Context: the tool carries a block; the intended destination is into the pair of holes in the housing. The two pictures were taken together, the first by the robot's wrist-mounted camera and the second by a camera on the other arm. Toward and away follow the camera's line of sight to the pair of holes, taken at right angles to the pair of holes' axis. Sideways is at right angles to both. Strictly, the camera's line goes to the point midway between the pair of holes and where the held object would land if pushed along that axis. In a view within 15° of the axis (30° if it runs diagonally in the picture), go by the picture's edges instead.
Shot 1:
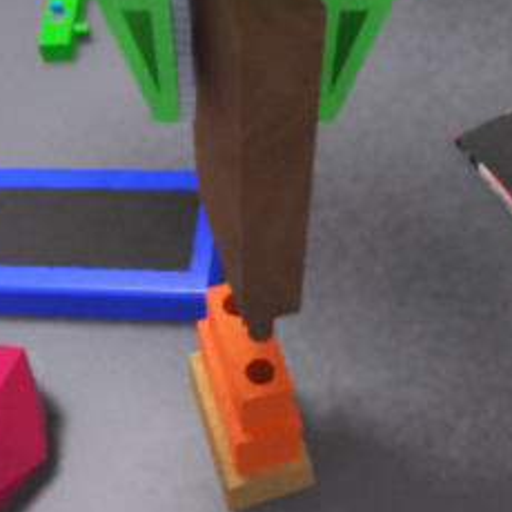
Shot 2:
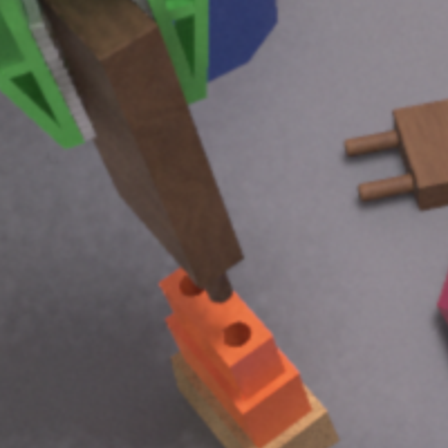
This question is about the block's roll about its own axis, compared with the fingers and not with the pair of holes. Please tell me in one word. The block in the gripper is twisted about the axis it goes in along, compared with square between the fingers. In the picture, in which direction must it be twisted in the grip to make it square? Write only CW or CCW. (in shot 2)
CW

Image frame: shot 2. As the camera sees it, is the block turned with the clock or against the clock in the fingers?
against

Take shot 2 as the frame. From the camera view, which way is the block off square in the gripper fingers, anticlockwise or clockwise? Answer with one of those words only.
anticlockwise
